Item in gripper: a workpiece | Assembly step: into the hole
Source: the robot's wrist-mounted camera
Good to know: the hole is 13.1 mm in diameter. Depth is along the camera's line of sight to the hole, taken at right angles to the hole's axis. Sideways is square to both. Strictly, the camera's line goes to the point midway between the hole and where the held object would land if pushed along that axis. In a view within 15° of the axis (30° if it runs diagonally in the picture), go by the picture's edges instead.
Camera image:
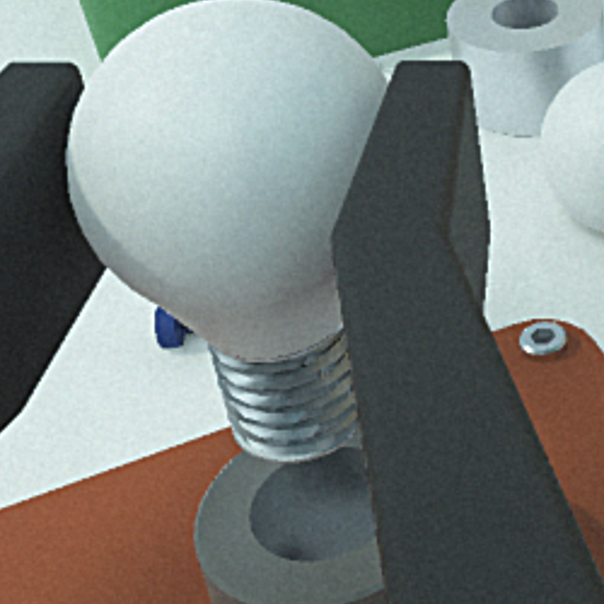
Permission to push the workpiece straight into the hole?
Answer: Yes. It's lined up and straight, so slide it straight in.
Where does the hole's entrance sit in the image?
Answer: (324, 501)
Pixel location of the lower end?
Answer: (303, 414)
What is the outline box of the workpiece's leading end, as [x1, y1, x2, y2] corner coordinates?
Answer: [234, 367, 372, 465]
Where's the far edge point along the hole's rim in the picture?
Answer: (312, 450)
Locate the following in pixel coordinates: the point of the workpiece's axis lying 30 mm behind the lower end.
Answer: (234, 121)
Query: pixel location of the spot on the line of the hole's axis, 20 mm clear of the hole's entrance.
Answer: (284, 332)
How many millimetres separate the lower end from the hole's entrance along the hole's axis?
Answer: 10.6 mm
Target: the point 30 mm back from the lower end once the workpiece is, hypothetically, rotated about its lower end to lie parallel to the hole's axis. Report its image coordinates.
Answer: (233, 121)
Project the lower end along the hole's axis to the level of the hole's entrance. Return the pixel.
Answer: (324, 500)
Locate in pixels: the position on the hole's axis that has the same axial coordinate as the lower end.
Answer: (304, 415)
